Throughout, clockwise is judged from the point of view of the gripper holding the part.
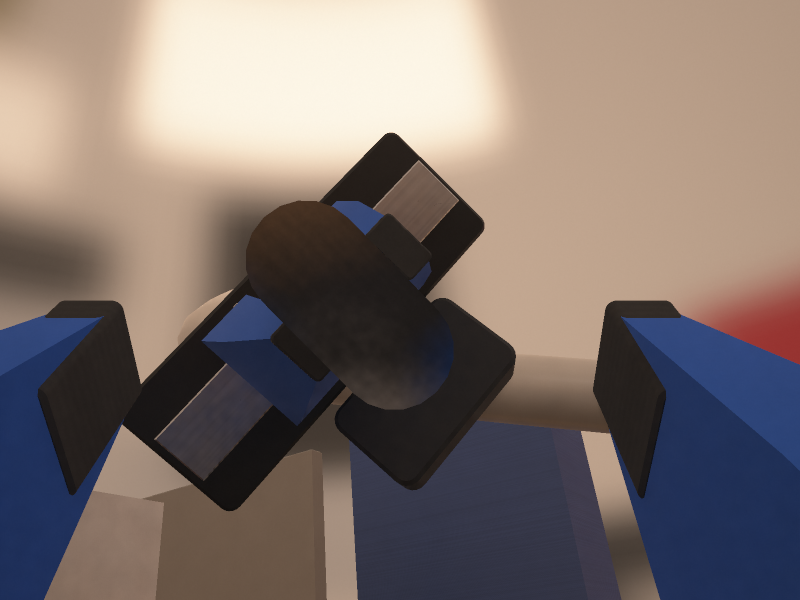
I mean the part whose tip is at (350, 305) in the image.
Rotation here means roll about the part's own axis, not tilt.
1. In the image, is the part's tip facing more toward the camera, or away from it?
Toward

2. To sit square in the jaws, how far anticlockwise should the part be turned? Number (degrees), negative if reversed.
-3

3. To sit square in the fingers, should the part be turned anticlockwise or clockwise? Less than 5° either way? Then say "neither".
neither
